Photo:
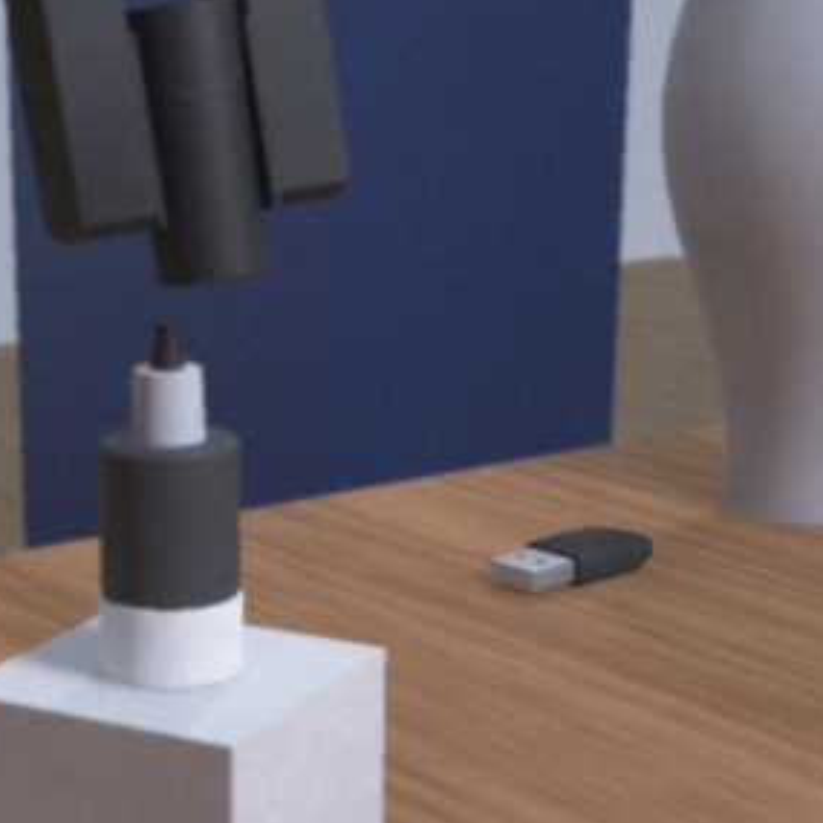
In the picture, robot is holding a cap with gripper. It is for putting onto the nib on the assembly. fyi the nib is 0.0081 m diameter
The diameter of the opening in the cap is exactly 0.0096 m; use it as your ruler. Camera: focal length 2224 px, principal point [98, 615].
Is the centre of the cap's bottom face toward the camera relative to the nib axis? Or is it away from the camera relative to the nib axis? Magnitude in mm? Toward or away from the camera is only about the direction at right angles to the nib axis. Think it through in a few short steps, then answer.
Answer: Leading end at [211, 277], nib at [166, 321]
Gap along the axis ≈ 5.1 mm
Pushed straight on, it lands at [212, 325]
Its miss has a component of 4.1 px toward the camera
Scale that way ≈ 1.67 px/mm
Offset = 4.1 / 1.67 = 2.5 mm
Final answer: toward, 2.5 mm
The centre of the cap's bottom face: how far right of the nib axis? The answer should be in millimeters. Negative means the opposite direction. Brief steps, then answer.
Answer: Leading end at [211, 277], nib at [166, 321]
Gap along the axis ≈ 5.1 mm
Pushed straight on, it lands at [212, 325]
Its miss has a component of 45.8 px right
Scale that way ≈ 9.28 px/mm
Offset = 45.8 / 9.28 = 4.9 mm
Final answer: 4.9
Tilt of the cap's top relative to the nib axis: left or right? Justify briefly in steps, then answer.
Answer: Leading end at [211, 277]
20 mm back along its center line: [186, 86]
If it were straight, that would be at [210, 84]
The difference has a component of 23.6 px left
At about 9.62 px/mm, that's 23.6 / 9.62 = 2.5 mm
Its top leans asin(2.5 / 20) = 7° that way, so its leading end points right
Final answer: left
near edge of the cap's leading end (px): [212, 284]
